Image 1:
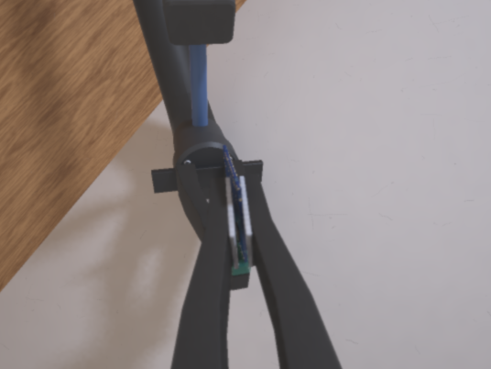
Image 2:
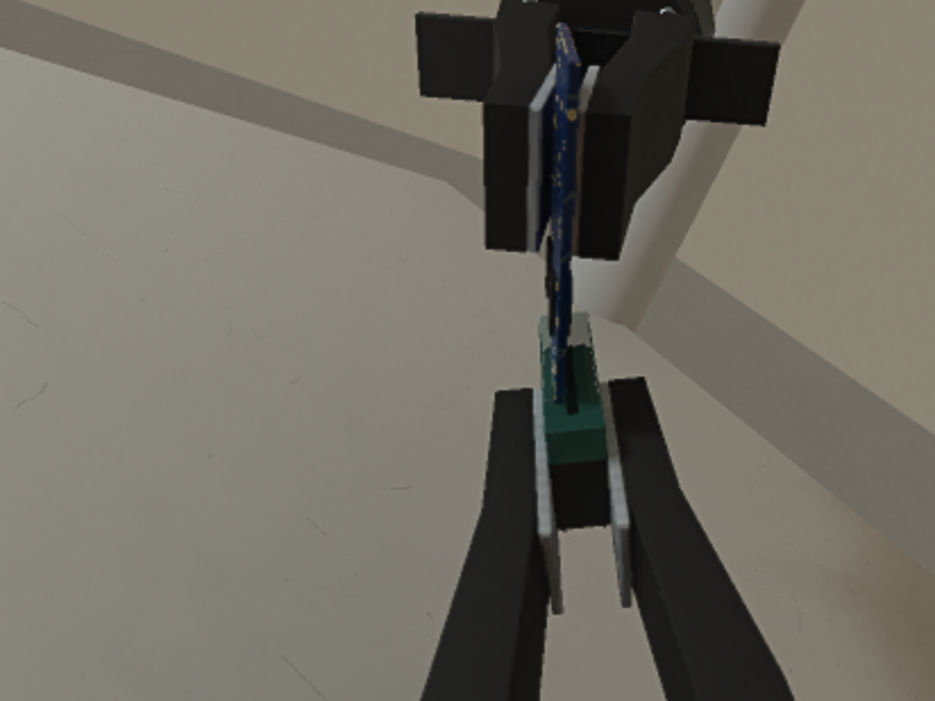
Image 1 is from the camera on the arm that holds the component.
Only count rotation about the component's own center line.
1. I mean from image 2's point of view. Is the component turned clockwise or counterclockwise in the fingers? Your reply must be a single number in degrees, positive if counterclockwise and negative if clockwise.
9.2
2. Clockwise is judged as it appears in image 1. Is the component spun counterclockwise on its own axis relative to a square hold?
yes
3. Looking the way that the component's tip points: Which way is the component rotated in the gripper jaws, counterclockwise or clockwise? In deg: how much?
counterclockwise, 9.2°
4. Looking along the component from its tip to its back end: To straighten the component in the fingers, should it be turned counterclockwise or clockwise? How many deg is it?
counterclockwise, 9.2°
